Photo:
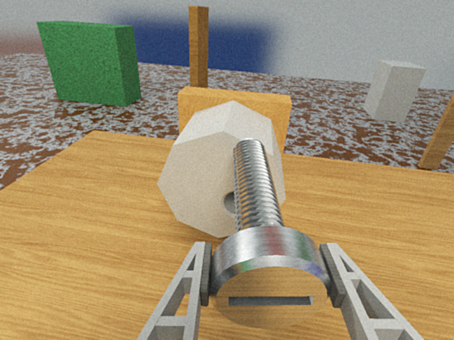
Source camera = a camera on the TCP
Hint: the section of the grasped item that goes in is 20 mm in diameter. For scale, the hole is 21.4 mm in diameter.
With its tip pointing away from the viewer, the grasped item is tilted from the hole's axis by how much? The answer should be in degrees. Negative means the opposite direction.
-2
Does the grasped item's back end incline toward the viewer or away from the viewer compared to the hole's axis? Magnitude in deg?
away, 2°
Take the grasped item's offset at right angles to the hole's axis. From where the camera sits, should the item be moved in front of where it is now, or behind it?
behind
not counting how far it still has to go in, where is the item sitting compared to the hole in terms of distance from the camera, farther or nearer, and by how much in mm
nearer, 44.9 mm
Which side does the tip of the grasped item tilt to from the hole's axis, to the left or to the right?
left
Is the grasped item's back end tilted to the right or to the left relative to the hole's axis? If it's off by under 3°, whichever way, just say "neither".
right
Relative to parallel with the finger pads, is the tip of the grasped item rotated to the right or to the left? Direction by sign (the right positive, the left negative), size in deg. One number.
-1
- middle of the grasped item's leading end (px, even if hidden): (248,151)
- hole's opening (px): (238,204)
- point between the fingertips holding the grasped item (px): (264,250)
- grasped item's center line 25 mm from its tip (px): (252,175)
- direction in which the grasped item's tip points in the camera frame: [0.00, -0.55, 0.83]
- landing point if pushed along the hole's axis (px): (249,148)
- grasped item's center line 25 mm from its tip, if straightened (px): (246,173)
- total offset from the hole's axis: 45.0 mm
